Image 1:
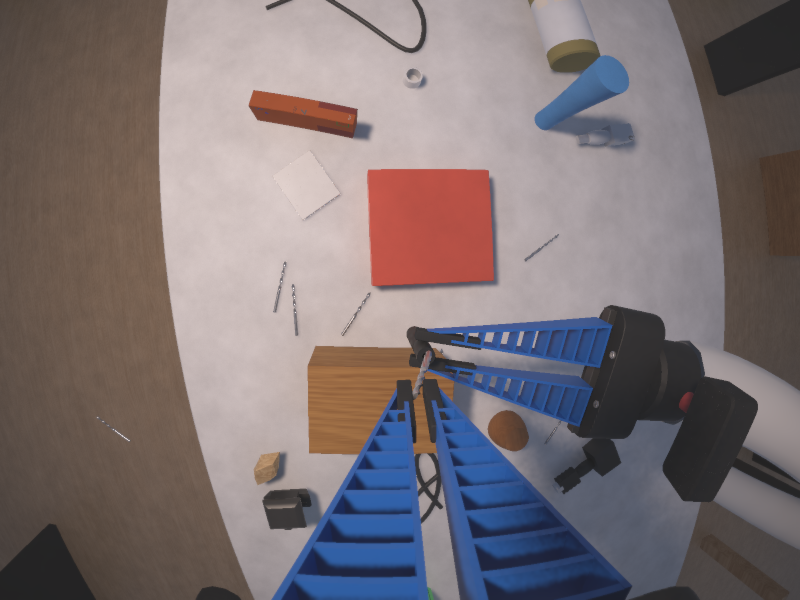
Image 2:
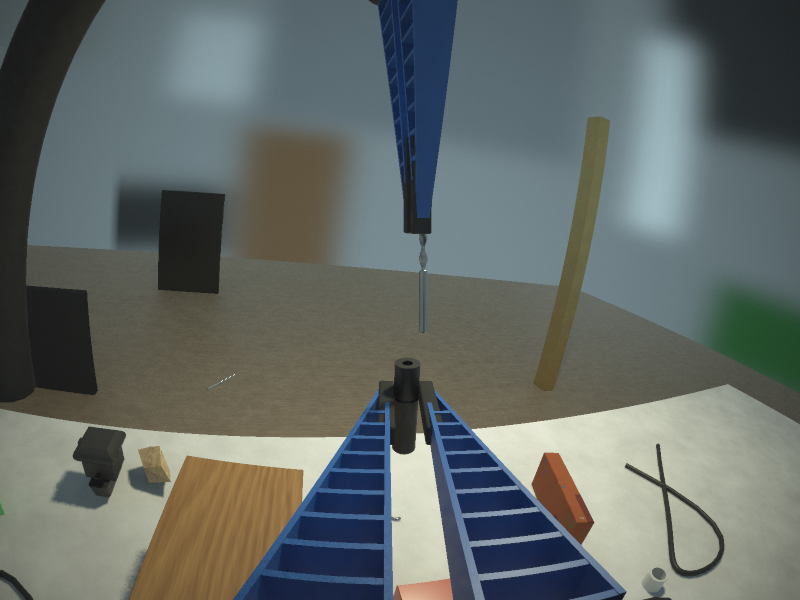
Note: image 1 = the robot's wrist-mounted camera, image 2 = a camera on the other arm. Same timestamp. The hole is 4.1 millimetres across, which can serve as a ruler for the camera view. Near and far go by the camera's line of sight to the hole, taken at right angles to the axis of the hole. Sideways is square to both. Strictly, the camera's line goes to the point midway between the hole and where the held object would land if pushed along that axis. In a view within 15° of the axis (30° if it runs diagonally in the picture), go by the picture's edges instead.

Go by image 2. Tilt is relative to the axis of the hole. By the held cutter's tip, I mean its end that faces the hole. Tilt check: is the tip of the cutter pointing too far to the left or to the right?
right
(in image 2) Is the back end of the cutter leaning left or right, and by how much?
Left, 2.6°
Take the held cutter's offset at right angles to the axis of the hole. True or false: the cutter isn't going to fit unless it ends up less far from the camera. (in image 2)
True
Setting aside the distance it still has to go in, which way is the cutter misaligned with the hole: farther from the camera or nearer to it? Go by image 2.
Farther
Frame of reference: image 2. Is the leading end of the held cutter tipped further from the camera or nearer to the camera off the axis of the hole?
nearer
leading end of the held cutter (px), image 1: [428, 353]
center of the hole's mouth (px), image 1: [426, 356]
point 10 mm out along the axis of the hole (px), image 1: [429, 363]
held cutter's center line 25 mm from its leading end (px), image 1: [423, 370]
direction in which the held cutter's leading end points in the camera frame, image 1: [0.18, -0.16, 0.97]
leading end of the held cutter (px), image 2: [423, 332]
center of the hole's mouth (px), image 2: [407, 363]
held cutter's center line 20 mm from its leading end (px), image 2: [423, 281]
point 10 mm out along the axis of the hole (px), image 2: [408, 339]
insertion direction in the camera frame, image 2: [-0.02, 0.96, 0.27]
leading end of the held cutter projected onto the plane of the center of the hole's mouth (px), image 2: [421, 360]
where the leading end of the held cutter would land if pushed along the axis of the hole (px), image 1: [424, 345]
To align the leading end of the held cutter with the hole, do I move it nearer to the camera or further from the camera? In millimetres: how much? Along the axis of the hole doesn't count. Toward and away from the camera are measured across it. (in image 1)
5.9 mm further
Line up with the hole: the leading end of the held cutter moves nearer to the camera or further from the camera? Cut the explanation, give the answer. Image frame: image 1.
further
